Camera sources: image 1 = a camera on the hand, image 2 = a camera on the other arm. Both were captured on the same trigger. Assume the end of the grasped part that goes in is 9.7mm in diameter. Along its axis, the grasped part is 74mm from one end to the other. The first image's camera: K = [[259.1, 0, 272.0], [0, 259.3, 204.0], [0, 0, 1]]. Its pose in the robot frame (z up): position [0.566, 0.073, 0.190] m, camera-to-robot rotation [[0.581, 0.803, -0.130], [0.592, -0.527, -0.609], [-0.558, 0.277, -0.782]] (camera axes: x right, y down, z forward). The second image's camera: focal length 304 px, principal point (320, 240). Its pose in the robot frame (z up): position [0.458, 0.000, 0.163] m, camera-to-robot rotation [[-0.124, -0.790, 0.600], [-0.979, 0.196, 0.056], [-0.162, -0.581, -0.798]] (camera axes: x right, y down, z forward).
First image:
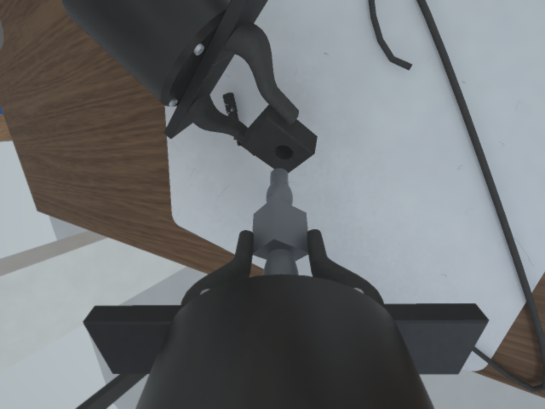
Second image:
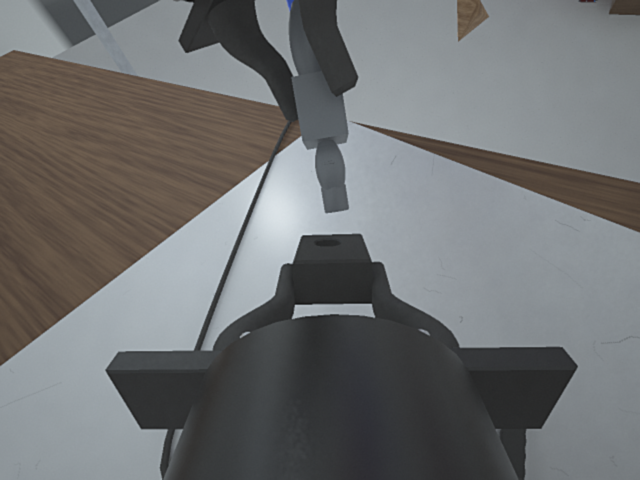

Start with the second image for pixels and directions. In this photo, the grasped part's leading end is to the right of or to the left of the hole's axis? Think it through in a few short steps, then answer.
Tip at (337, 211), hole at (327, 242)
Gap along the axis ≈ 11.6 mm
Pushed straight in, it lands at (337, 240)
Its miss has a component of 9.9 px right
Scale that way ≈ 2.53 px/mm
Offset = 9.9 / 2.53 = 3.9 mm
Answer: right
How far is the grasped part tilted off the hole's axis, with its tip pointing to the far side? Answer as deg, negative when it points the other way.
-8
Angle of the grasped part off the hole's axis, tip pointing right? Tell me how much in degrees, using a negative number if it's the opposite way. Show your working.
Tip at (337, 211)
50 mm back along its center line: (315, 75)
If it were straight, that would be at (334, 66)
The difference has a component of 19.4 px left
At about 2.83 px/mm, that's 19.4 / 2.83 = 6.9 mm
Its tail end leans asin(6.9 / 50) = 8° that way, so its tip points right
Answer: 8
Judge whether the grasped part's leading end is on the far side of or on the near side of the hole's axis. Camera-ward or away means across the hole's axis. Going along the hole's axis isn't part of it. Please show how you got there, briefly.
The second image: tip at (337, 211), hole at (327, 242)
The first image: tip at (279, 174), hole at (283, 153)
Let g be the gap along the axis, d the offset away from the second image's camera, and s the offset to the right in the second image
s ≈ 3.9 mm
In the second image it looks 11.9 mm out along the axis: 0.96 g + 0.3 d - 0.01 s = 11.9
In the first image it looks 0.5 mm across the axis (right is positive): 0.88 d - 0.47 s = 0.5
Solving: g = 11.6 mm, d = 2.7 mm
Answer: far side
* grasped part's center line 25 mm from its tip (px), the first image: (279, 211)
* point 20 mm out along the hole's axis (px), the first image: (276, 179)
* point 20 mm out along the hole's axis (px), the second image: (326, 190)
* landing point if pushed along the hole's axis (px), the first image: (282, 159)
